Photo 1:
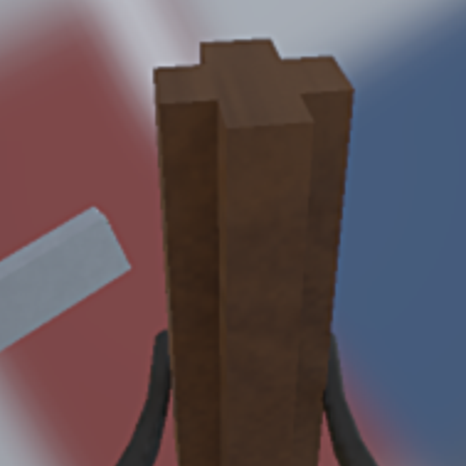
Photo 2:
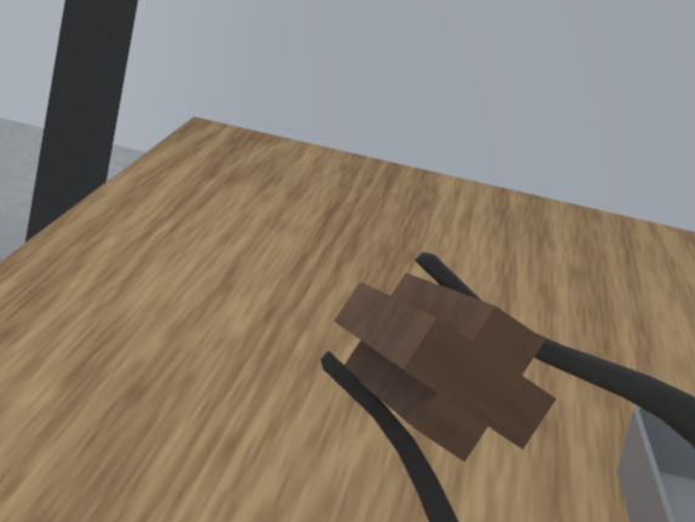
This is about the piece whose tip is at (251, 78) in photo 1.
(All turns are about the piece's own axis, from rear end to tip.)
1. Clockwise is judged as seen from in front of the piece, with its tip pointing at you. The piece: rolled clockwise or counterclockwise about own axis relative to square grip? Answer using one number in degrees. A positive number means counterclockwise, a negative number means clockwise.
10

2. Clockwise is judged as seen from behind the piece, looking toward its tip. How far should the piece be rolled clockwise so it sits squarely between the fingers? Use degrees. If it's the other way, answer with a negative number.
-10

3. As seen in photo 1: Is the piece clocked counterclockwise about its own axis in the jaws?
yes

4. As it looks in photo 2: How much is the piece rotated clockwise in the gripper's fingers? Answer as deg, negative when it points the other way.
-10
